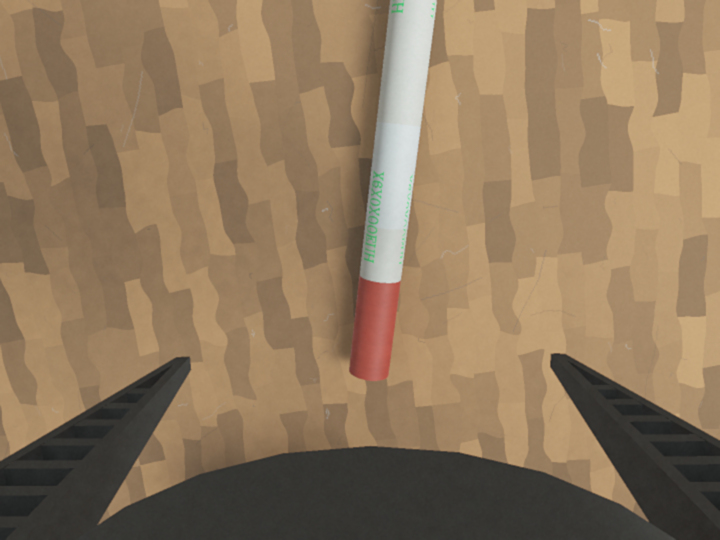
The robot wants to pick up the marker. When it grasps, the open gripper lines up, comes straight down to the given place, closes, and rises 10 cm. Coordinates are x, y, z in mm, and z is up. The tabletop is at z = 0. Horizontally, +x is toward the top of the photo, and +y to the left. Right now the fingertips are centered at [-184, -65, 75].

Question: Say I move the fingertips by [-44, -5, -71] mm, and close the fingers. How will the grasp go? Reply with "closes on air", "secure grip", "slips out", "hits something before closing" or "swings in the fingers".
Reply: closes on air

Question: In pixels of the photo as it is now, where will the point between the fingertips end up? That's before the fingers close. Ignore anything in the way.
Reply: [380, 393]

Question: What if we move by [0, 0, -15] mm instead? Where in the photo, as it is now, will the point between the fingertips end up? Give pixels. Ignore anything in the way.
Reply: [369, 342]

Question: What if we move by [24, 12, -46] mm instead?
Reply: [335, 243]

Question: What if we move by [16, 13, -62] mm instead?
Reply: [335, 257]

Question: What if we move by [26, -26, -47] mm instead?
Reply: [444, 238]

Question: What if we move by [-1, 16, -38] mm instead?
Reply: [321, 320]

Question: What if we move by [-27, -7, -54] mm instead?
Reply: [386, 373]

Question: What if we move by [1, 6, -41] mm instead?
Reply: [351, 311]
